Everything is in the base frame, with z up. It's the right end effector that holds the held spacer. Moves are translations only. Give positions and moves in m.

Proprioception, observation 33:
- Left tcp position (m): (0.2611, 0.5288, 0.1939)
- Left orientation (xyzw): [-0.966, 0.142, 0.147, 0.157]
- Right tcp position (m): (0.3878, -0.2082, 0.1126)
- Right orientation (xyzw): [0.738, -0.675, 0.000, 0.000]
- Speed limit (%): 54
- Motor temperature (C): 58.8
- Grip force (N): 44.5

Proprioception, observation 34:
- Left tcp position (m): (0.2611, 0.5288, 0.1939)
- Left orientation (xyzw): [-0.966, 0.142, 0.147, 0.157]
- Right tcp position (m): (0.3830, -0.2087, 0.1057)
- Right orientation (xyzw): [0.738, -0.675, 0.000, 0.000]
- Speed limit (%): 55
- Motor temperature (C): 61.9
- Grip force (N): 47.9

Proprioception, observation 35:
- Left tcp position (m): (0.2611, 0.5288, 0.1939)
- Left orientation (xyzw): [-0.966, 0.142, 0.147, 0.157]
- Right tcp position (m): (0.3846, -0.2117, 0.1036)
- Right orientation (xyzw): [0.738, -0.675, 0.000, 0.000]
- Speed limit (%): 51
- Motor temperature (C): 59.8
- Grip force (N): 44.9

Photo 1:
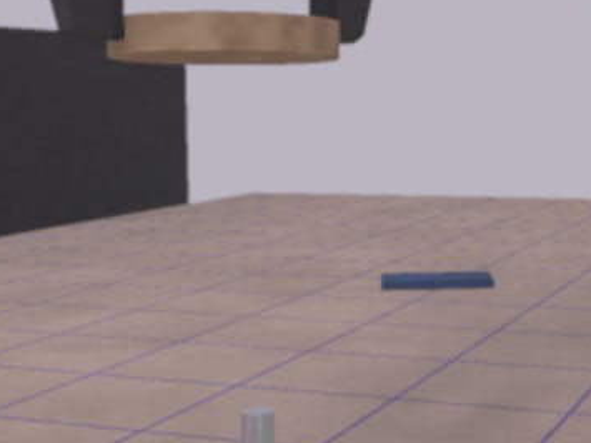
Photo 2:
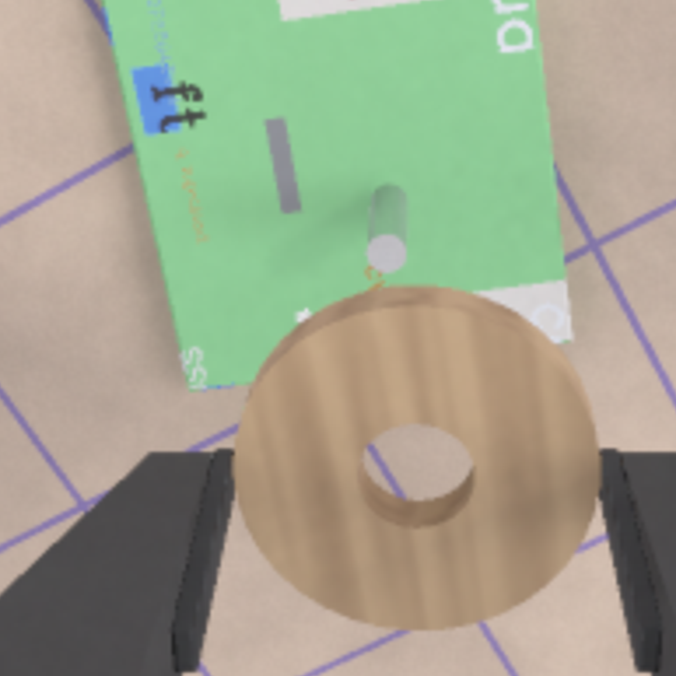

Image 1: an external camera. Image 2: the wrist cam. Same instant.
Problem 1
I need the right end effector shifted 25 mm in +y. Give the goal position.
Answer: (0.3846, -0.1867, 0.1036)

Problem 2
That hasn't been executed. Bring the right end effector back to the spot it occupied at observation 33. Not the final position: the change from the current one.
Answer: (0.0032, 0.0035, 0.0090)
